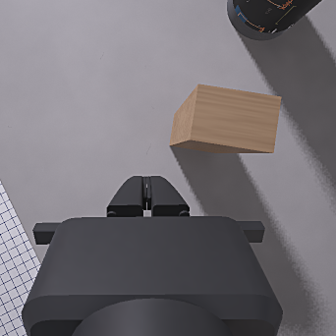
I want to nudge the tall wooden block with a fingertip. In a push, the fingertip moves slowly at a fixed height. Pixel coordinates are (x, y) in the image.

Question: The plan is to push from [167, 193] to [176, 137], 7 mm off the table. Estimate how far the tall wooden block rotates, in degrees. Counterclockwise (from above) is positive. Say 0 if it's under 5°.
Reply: -19
